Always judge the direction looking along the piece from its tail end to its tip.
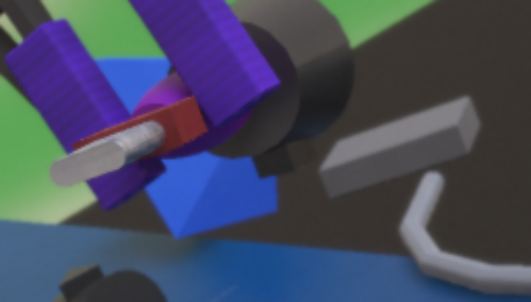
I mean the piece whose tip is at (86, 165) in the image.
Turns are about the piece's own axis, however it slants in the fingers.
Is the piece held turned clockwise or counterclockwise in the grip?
counterclockwise
